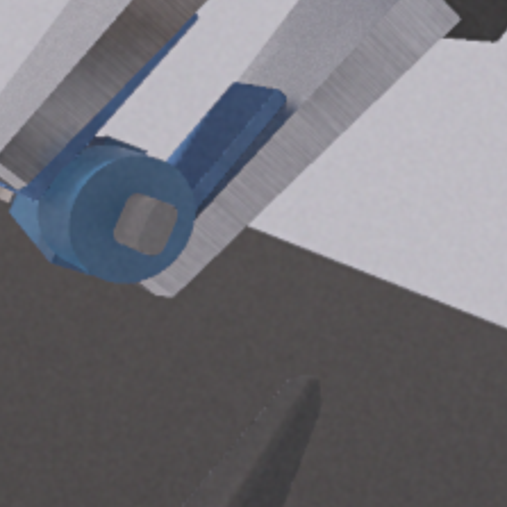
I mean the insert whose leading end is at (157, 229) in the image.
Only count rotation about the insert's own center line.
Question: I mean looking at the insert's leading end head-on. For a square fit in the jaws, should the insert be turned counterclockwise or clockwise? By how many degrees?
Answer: clockwise, 18 degrees
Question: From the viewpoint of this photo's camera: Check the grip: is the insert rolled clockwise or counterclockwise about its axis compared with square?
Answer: counterclockwise
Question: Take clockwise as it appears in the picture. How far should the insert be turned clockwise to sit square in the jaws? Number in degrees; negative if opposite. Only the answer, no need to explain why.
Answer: 18
